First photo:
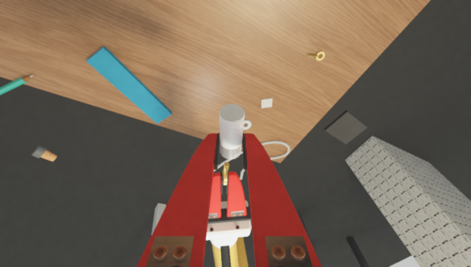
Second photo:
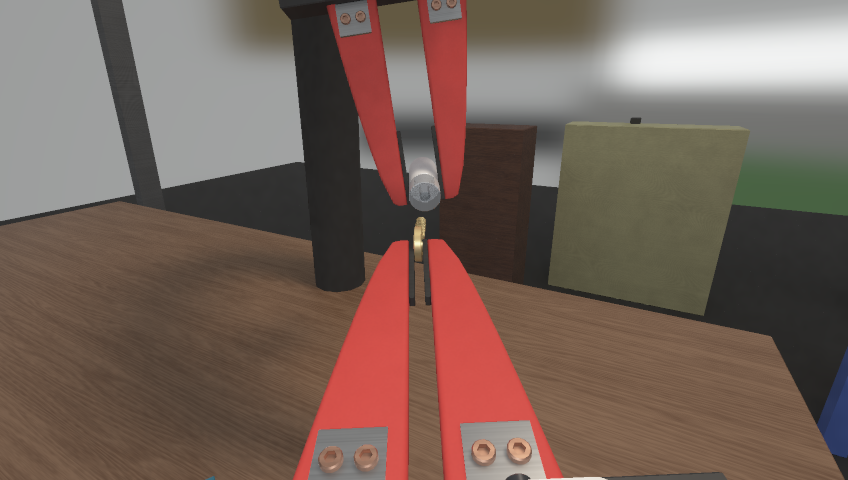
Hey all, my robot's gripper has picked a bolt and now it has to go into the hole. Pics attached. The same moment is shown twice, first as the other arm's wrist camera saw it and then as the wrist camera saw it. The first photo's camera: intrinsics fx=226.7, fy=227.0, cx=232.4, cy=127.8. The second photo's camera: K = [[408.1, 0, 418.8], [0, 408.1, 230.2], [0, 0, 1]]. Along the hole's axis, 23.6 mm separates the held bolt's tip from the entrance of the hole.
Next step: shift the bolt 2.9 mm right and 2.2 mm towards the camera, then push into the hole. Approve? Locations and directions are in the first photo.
No. Tilt the bolt's tail end 4° right, pivoting on its tip. Then make that move, and slide it straight in.
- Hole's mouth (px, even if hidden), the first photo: (230, 150)
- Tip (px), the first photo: (226, 164)
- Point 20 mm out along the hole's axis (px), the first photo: (229, 164)
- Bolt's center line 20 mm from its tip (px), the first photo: (224, 175)
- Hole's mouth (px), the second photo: (424, 197)
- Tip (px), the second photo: (421, 221)
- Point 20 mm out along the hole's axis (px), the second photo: (426, 212)
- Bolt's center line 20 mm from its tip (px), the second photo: (418, 241)
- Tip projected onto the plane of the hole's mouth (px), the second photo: (420, 201)
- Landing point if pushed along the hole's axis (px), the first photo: (227, 148)
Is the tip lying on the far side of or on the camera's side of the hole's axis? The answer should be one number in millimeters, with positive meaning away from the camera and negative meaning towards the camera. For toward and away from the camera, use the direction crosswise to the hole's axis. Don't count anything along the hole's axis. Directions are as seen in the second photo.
2.5
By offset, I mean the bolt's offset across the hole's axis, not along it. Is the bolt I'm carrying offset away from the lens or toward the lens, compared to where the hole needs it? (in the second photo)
It's offset away from the lens.
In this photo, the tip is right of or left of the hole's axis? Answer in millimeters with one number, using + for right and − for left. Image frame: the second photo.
-2.7
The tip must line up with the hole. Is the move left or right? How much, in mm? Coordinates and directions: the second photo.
2.7 mm right
